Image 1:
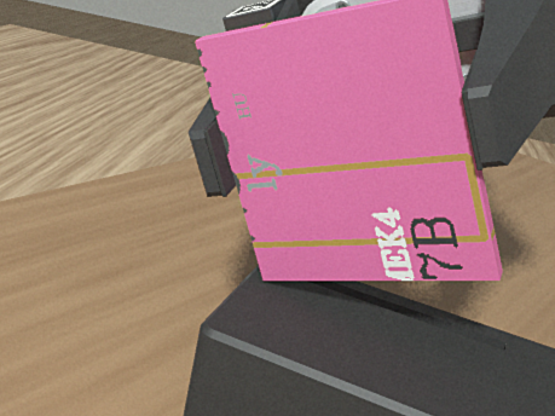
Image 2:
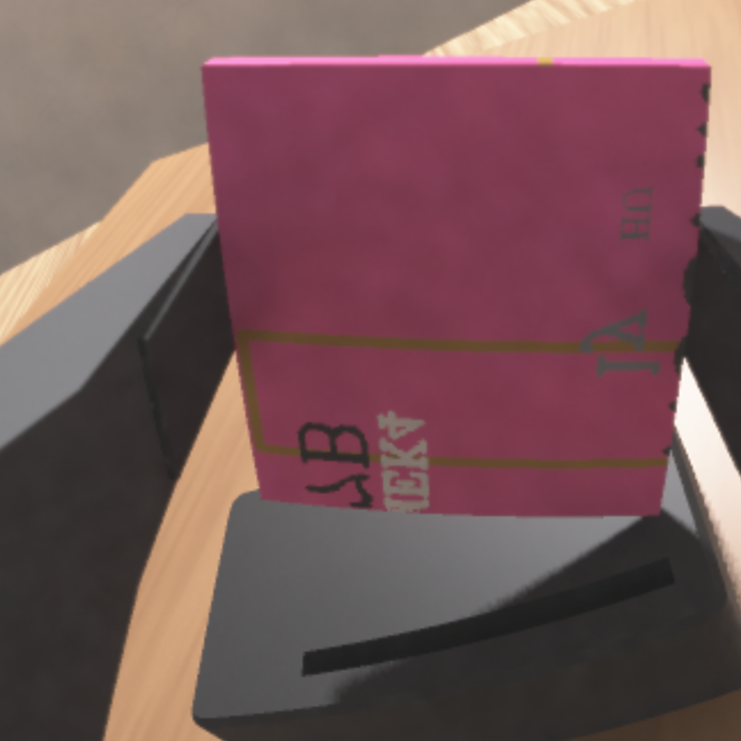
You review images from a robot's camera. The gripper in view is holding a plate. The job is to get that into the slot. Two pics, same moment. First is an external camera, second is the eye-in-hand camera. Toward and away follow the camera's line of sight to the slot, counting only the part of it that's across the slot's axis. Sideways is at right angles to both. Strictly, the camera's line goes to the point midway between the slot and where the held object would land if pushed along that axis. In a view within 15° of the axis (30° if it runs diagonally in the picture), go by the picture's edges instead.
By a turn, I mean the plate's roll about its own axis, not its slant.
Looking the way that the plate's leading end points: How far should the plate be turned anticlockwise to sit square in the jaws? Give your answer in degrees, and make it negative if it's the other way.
5

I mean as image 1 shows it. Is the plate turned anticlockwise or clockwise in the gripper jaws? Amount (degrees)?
5° clockwise

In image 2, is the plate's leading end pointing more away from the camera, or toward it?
away

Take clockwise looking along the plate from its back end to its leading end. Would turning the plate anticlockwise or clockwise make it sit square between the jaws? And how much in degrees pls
5° anticlockwise

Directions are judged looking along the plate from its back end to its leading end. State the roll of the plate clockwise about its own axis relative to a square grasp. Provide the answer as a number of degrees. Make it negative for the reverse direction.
5
